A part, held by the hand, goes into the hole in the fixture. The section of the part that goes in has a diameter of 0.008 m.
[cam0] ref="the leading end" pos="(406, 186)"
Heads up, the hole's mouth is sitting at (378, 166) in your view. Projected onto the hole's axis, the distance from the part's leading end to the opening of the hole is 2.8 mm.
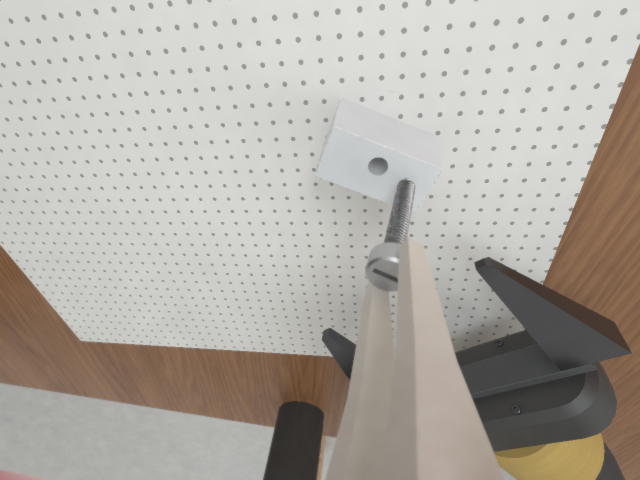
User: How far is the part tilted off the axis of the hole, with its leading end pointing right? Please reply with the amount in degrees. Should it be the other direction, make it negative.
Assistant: 8

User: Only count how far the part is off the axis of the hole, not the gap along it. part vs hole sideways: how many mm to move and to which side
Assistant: 12 mm, left

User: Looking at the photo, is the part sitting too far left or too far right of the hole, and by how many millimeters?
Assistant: Too far right, 12 mm

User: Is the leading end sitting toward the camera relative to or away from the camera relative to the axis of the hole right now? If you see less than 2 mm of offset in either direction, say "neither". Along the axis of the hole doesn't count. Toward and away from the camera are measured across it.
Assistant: Away
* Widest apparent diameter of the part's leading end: 18 px
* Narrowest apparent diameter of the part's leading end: 15 px
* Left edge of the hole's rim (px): (367, 167)
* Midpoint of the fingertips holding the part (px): (393, 263)
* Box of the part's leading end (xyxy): [397, 178, 415, 193]
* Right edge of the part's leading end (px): (415, 186)
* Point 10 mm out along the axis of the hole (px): (377, 177)
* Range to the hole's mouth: 16.2 cm
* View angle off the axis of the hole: 28°
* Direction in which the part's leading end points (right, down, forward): [0.28, -0.61, 0.74]
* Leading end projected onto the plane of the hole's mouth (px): (406, 182)
